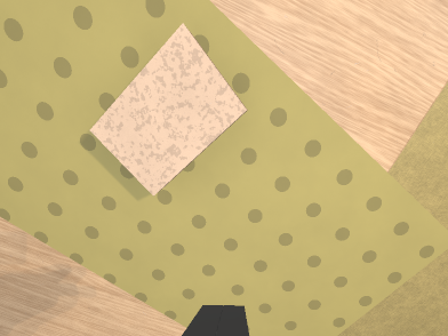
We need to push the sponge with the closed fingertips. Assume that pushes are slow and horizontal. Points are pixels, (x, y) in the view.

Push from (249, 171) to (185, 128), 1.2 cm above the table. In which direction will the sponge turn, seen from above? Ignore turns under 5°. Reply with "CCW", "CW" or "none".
none
